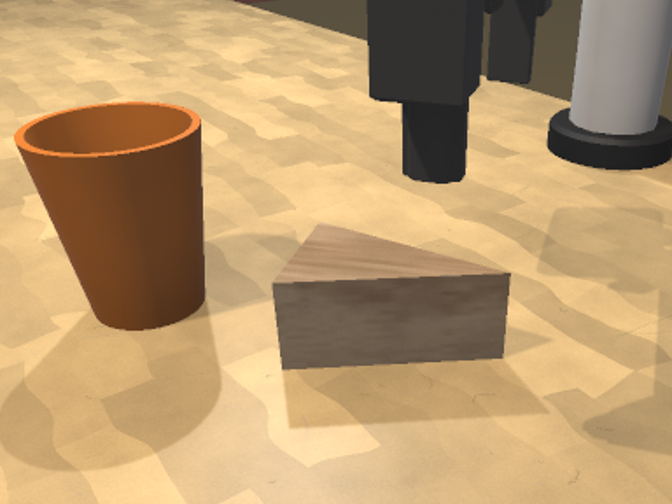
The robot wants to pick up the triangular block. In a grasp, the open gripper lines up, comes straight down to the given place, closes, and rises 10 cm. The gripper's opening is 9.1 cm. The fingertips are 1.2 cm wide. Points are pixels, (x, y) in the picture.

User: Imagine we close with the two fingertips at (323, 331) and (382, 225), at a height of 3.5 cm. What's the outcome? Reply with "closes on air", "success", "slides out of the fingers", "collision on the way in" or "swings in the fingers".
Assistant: success
